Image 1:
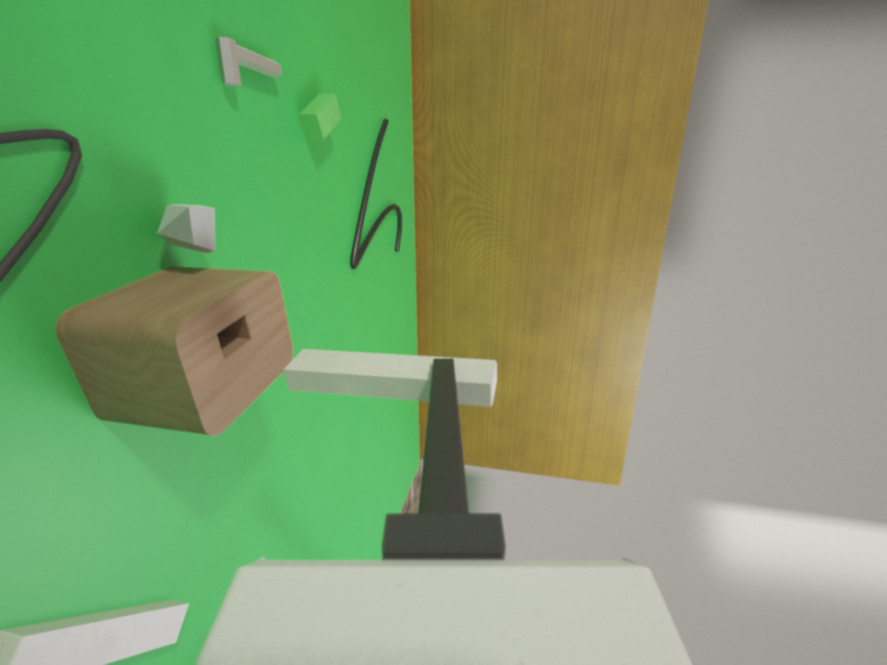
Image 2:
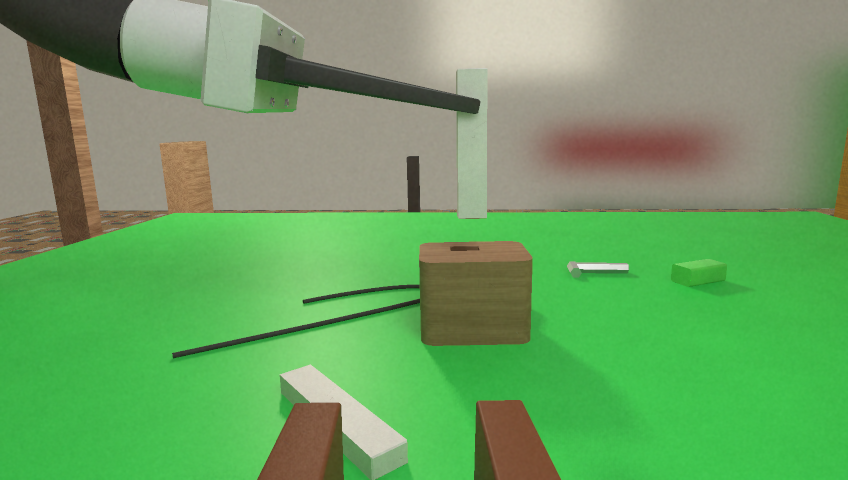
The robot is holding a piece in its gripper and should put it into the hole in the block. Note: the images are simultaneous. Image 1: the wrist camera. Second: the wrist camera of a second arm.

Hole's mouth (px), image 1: (235, 336)
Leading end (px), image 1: (295, 369)
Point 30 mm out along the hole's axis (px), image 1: (299, 342)
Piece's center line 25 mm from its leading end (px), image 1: (348, 372)
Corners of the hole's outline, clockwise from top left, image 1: (217, 334), (245, 315), (251, 339), (225, 359)
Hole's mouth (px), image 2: (464, 248)
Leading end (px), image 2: (471, 217)
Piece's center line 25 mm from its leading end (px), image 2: (471, 177)
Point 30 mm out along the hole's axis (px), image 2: (464, 203)
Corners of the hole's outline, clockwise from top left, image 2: (450, 246), (478, 245), (480, 250), (451, 250)
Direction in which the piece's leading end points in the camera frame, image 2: [0.02, 0.98, 0.19]
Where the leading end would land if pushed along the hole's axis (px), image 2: (471, 254)
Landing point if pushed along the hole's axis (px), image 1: (248, 364)

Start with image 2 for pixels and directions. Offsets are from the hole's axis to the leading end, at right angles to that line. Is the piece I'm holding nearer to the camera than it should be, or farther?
It's nearer than it should be.

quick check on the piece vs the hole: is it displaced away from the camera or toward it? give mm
toward the camera, 15.3 mm

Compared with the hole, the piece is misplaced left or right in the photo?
Right

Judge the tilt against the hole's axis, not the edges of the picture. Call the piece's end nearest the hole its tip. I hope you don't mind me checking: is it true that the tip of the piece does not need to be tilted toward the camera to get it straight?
Yes

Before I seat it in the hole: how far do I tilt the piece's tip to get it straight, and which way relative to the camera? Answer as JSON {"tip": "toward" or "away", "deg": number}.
{"tip": "away", "deg": 1.9}

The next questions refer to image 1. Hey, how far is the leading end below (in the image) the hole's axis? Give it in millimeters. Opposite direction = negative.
11.5

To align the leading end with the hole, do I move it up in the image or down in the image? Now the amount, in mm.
11.5 mm up
